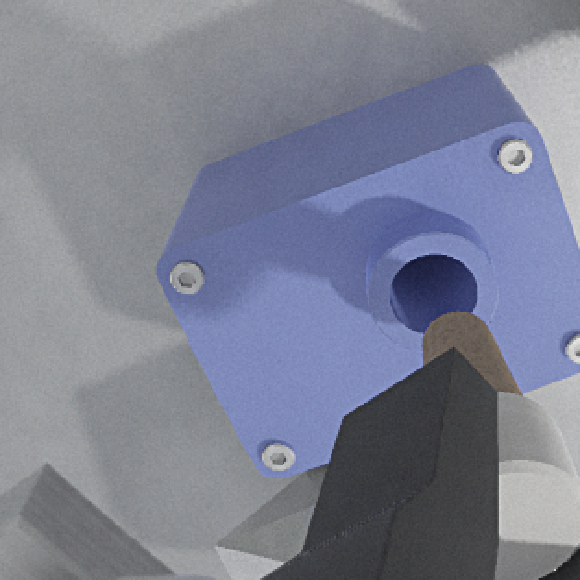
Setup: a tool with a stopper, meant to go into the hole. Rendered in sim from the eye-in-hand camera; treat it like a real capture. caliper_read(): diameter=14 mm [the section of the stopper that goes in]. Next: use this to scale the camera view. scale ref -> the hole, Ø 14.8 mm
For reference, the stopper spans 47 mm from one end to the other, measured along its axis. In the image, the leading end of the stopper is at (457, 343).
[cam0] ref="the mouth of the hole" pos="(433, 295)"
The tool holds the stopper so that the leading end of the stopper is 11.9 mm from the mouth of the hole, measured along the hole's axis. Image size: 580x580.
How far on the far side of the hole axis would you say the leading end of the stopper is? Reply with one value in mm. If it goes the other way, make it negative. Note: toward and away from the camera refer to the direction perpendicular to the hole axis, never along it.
3.6

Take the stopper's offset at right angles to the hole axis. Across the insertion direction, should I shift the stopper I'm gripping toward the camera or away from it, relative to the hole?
I should shift it toward the camera.

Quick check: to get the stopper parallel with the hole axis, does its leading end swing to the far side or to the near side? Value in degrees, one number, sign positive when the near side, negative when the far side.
-2

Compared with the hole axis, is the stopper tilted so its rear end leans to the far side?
Yes
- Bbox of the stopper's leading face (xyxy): [421, 311, 492, 374]
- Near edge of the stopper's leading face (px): (450, 312)
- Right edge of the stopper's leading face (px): (491, 335)
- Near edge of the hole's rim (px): (424, 255)
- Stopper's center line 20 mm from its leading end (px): (476, 411)
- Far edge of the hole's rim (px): (442, 333)
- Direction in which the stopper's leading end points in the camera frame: [-0.16, -0.33, 0.93]
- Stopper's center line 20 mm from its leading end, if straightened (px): (472, 408)
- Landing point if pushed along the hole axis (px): (449, 311)
